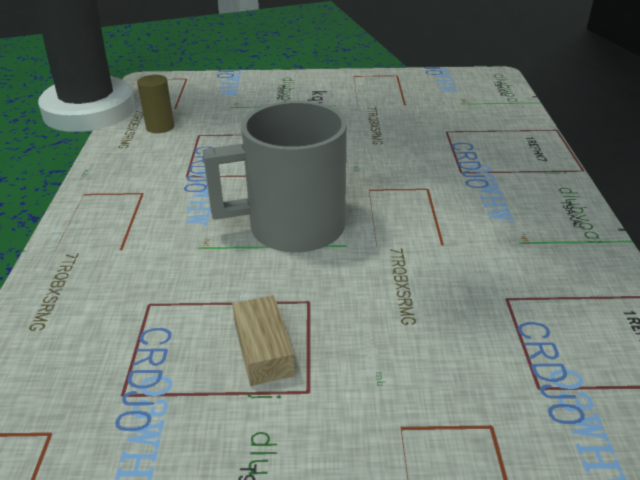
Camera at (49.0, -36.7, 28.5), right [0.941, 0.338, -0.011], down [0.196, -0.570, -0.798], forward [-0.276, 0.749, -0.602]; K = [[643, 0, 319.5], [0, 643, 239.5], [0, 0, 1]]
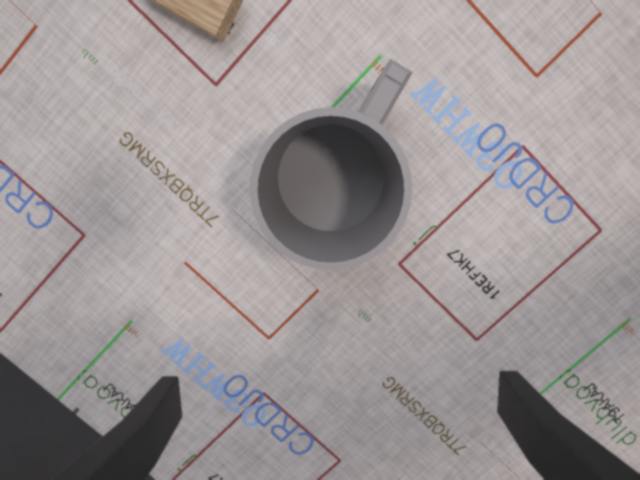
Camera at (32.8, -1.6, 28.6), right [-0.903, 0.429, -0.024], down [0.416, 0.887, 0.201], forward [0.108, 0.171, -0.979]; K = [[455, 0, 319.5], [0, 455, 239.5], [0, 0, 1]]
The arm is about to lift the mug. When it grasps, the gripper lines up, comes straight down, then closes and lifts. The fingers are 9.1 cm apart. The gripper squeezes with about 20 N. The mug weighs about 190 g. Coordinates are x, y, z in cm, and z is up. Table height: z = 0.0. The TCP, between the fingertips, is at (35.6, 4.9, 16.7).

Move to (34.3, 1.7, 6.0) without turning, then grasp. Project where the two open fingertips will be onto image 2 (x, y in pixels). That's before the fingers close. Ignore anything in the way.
(242, 222) and (423, 217)

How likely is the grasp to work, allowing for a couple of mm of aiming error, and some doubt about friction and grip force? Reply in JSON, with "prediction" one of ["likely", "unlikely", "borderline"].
{"prediction": "likely"}

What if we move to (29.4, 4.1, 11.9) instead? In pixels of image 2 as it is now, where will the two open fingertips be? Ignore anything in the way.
(356, 249) and (604, 242)
